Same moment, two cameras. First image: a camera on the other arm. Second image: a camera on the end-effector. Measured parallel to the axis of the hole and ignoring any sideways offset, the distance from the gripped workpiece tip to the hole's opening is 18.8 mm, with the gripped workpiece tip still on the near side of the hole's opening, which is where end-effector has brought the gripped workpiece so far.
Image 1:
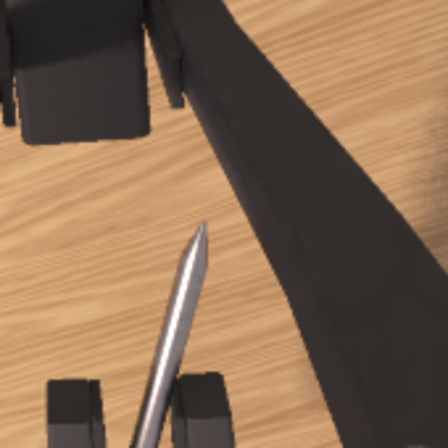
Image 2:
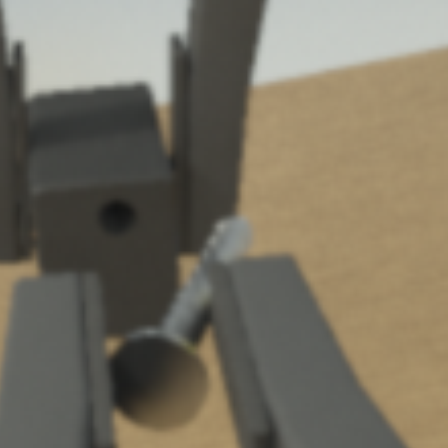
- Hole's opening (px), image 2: [117, 218]
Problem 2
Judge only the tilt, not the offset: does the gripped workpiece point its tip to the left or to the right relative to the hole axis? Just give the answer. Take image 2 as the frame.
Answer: Right
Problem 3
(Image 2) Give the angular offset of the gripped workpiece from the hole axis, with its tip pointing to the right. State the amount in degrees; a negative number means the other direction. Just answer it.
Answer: 15
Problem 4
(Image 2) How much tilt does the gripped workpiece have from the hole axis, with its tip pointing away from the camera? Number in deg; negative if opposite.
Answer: 10
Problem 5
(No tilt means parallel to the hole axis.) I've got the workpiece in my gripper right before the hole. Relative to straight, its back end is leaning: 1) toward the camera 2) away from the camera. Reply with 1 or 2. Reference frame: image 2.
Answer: 1
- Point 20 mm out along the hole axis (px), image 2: [125, 274]
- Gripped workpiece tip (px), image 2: [243, 219]
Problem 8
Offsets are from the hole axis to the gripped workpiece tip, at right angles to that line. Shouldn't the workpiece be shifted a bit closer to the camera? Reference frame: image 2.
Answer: No
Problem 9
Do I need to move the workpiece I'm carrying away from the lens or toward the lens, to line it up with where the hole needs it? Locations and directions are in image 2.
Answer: I need to move it away from the lens.
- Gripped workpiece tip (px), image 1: [204, 221]
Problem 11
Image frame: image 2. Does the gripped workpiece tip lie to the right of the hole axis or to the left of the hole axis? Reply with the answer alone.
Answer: Right
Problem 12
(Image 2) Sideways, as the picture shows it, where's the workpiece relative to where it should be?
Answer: Too far right
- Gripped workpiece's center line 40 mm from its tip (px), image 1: [156, 399]
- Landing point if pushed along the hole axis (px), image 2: [227, 169]
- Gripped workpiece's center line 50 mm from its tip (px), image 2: [173, 349]
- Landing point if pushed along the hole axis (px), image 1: [200, 136]
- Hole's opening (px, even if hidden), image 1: [96, 121]
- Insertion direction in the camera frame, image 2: [0.01, -0.42, 0.91]
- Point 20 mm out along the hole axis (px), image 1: [104, 208]
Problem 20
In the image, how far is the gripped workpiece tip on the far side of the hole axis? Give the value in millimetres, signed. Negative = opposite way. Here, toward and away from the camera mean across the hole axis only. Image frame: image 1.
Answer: -6
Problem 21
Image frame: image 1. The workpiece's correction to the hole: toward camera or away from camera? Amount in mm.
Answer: Away from camera, 6 mm.
